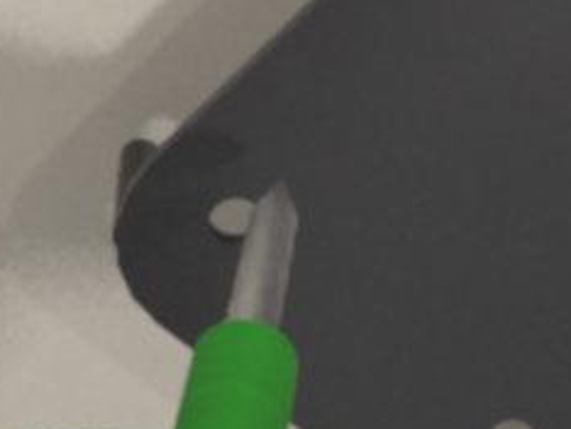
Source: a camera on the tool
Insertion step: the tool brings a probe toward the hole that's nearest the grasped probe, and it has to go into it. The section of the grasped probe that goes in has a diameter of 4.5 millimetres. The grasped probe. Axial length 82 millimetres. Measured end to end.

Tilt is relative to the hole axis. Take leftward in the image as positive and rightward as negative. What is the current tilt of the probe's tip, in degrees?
-8°
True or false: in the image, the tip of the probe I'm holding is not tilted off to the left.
True
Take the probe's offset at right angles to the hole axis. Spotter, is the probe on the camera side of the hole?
Yes
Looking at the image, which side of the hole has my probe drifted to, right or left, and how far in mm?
Right, 4.8 mm
